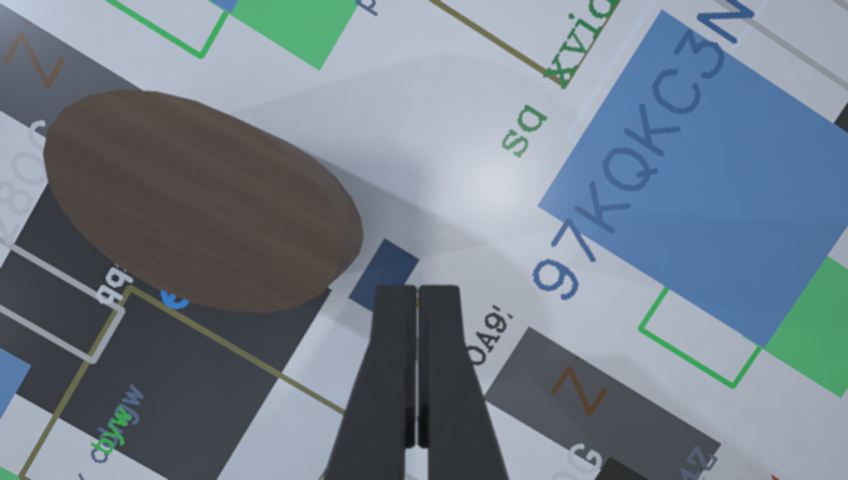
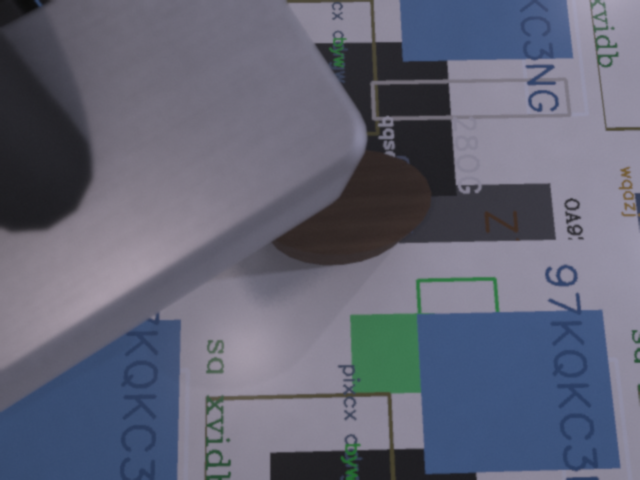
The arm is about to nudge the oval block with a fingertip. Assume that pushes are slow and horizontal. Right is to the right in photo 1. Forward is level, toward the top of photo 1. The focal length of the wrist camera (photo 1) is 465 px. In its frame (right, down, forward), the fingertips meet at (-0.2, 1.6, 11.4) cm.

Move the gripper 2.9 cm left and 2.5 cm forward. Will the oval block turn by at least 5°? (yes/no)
yes

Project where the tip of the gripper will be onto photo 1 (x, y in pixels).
(297, 204)
